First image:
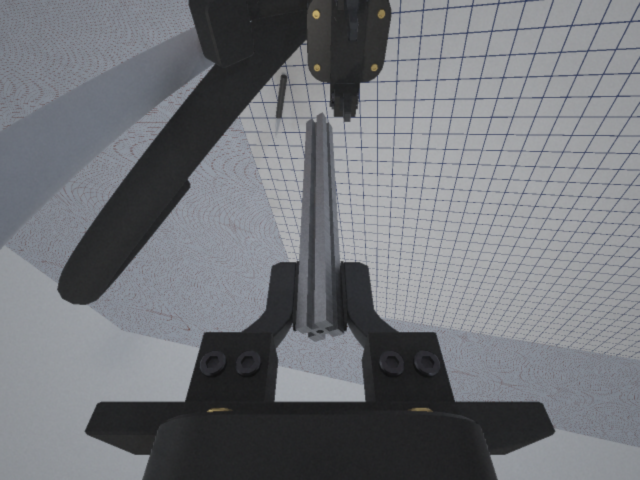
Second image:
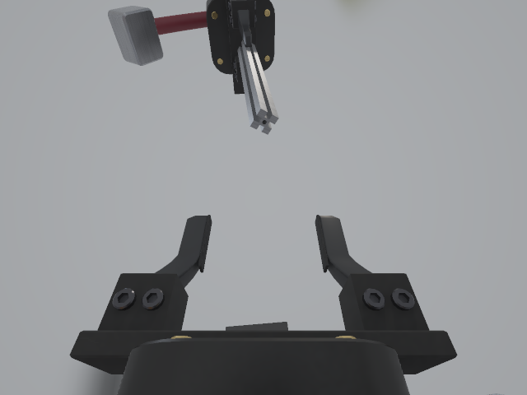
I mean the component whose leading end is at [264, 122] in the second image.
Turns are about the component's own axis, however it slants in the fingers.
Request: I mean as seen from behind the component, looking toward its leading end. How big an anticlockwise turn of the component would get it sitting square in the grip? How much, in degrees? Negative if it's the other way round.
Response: -31.9
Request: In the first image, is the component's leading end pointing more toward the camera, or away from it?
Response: away
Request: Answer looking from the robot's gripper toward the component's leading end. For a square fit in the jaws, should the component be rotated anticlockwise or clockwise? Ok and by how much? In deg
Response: 31.9° clockwise
